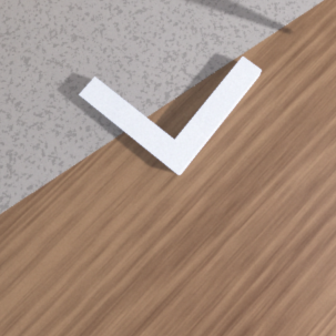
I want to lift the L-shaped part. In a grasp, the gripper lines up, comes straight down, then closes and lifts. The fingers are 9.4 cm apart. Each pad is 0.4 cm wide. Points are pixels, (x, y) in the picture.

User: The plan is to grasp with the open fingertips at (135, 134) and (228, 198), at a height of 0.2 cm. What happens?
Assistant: A finger hits the L-shaped part on the way in.
